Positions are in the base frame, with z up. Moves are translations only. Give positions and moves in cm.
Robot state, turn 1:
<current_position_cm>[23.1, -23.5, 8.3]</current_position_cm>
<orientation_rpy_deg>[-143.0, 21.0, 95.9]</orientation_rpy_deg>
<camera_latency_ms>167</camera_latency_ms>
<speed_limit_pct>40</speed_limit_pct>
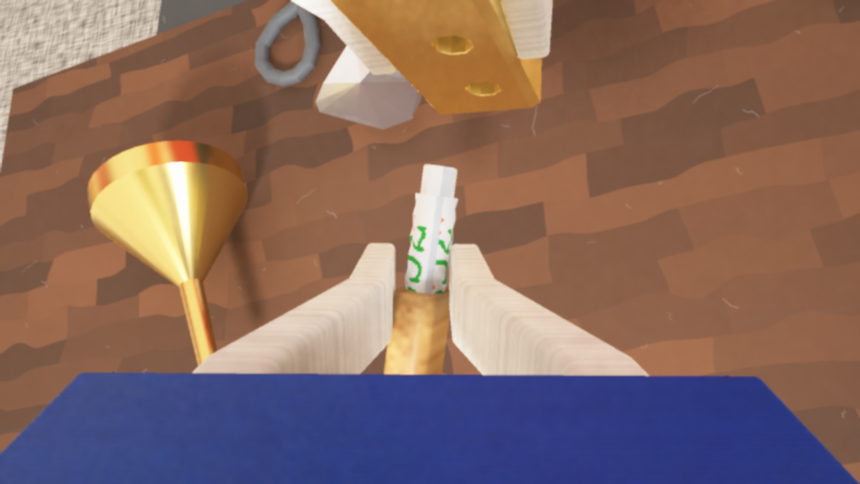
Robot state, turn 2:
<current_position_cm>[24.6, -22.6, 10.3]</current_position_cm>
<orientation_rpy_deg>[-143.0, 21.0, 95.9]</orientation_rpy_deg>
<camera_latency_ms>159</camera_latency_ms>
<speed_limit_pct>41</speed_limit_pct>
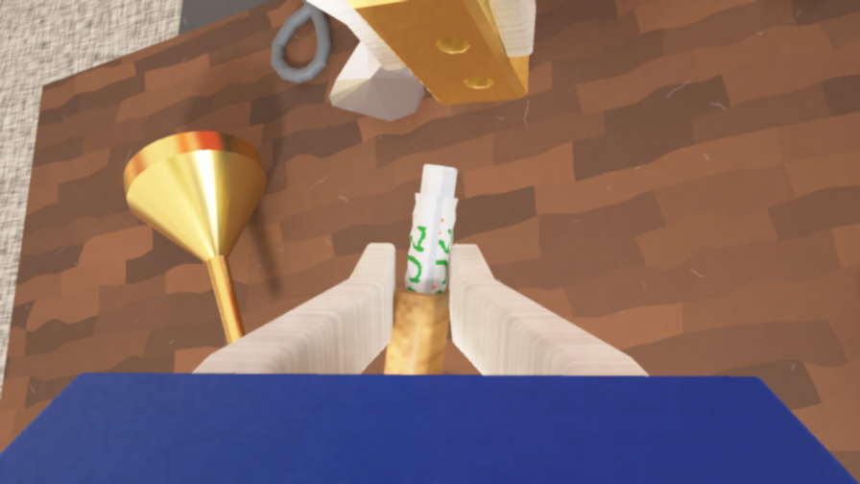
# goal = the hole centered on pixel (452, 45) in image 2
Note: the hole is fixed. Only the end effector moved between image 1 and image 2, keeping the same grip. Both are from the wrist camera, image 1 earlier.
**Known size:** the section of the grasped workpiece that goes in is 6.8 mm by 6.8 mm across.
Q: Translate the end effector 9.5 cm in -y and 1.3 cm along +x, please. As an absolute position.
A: [25.9, -32.1, 10.3]
